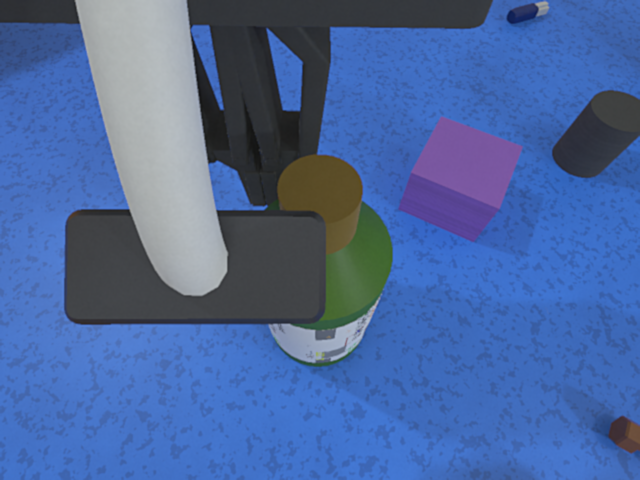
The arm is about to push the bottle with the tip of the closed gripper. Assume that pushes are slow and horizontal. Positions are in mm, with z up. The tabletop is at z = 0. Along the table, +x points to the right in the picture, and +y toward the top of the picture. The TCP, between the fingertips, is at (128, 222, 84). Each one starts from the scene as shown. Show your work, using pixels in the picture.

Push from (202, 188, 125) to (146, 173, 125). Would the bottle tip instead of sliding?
Center of mass: (318, 284)
Path: (442, 192) to (297, 224)
The push is 125 mm up, and the edge of the base is 32 mm past the center of mass.
Tipping takes table friction over about 0.3, and most tables have more.
Answer: Yes.

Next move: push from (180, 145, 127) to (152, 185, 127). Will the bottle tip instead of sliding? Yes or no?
Center of mass: (318, 284)
Path: (396, 295) to (312, 195)
The push is 127 mm up, and the edge of the base is 32 mm past the center of mass.
Tipping takes table friction over about 0.3, and most tables have more.
Answer: Yes
